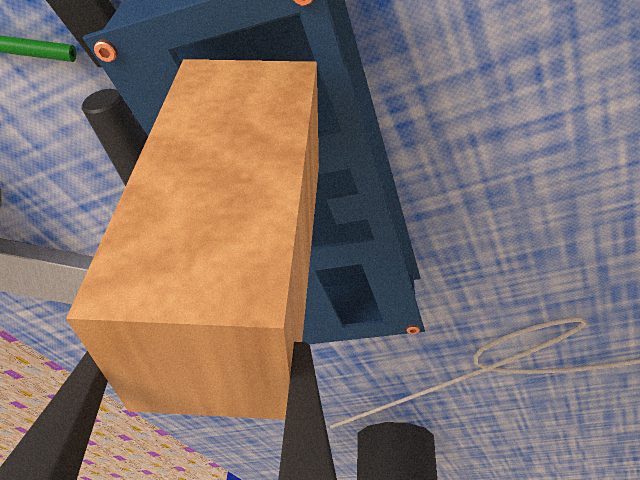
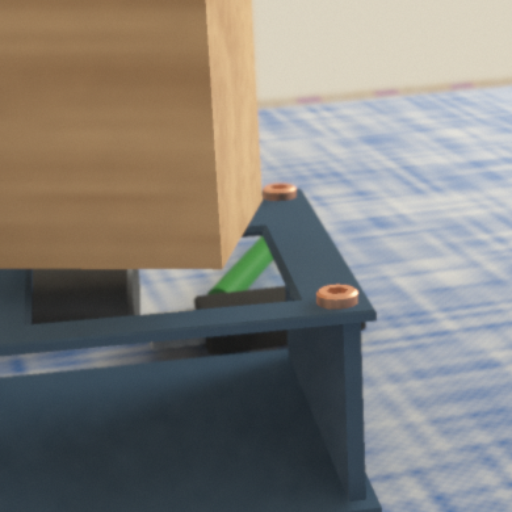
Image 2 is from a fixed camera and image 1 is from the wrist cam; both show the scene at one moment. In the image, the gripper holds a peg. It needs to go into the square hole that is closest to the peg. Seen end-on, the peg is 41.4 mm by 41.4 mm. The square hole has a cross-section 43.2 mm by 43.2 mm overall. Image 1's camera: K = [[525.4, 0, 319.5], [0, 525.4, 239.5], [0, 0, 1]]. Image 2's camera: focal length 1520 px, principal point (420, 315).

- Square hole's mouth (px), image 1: (259, 93)
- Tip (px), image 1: (256, 117)
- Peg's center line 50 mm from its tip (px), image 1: (230, 224)
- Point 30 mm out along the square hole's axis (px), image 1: (245, 148)
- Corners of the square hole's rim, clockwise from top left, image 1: (172, 51), (298, 15), (338, 130), (228, 154)
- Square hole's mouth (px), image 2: (156, 270)
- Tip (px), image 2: (127, 231)
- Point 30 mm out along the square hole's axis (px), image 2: (143, 103)
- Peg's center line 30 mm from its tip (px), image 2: (112, 61)
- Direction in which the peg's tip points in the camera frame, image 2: [0.01, 0.94, 0.34]
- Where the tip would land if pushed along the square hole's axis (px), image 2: (130, 269)
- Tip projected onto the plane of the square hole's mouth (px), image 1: (259, 105)
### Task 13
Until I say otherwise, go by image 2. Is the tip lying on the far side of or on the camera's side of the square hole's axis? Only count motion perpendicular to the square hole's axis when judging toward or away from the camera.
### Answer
Far side
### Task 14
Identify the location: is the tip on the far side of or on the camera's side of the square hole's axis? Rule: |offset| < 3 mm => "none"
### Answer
none
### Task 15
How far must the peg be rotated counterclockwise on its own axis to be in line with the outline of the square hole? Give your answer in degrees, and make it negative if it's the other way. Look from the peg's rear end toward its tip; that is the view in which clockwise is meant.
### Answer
17
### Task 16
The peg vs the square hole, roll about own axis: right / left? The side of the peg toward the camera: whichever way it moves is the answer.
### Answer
Left
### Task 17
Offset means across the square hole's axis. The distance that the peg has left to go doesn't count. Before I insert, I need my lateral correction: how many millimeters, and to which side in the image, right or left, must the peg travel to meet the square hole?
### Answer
4.5 mm, right
